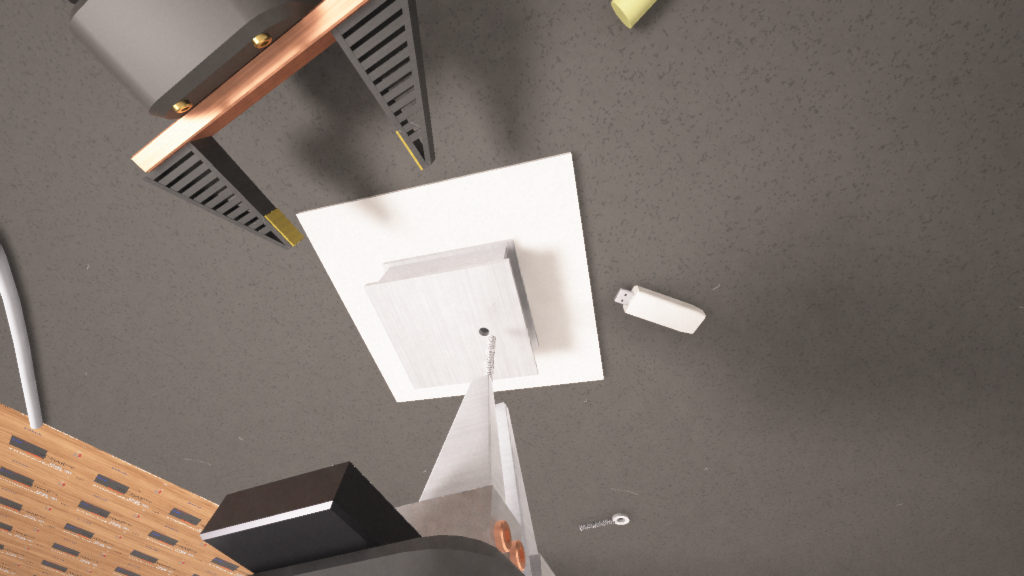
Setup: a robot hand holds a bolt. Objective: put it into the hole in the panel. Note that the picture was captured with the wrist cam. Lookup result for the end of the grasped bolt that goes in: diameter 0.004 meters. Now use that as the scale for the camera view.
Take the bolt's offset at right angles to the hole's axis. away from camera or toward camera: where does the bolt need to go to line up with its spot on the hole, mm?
away from camera, 3 mm
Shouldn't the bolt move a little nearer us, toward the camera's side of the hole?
No
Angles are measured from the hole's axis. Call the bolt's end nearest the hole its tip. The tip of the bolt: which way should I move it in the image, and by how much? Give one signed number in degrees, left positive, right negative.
-3.3°
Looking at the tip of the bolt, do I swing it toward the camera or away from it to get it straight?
Toward
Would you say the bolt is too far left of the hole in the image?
No
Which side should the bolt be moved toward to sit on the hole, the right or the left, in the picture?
left
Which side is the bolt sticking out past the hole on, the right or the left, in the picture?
right
